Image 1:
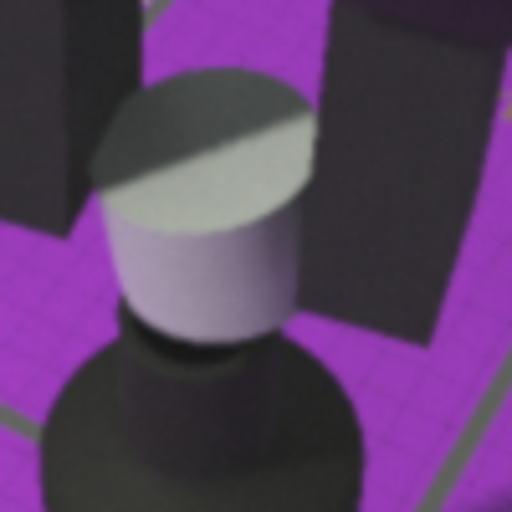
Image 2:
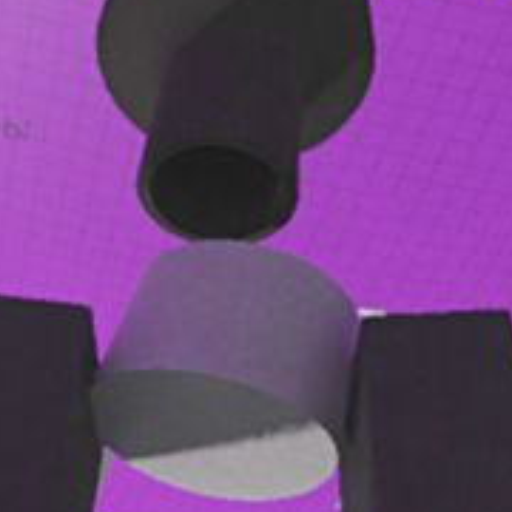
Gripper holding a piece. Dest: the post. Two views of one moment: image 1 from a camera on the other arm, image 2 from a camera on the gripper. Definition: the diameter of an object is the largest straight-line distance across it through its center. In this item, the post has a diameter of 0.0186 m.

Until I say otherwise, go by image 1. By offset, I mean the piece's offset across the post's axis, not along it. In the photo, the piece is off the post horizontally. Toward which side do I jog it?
The left side

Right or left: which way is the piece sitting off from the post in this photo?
right

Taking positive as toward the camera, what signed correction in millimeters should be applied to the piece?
-4.3 mm

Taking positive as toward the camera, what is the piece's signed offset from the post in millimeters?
+4.3 mm

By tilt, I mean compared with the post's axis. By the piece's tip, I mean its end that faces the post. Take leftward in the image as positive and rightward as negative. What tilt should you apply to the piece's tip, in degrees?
8.3°

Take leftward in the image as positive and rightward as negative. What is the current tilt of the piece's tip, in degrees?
-8.3°

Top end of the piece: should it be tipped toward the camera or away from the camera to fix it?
toward

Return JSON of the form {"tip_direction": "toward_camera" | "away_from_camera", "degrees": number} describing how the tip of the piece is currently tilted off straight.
{"tip_direction": "toward_camera", "degrees": 3.3}
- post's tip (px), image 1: (199, 308)
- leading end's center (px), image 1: (228, 255)
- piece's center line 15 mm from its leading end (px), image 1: (207, 153)
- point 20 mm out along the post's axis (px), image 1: (198, 190)
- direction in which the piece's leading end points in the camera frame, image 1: [0.13, 0.75, 0.64]
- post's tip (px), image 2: (216, 195)
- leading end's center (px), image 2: (246, 315)
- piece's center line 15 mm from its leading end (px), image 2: (210, 432)
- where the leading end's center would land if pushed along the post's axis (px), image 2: (254, 216)
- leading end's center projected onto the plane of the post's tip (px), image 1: (228, 340)

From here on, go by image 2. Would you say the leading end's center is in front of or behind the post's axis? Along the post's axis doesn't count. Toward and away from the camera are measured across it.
behind

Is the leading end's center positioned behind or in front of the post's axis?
behind
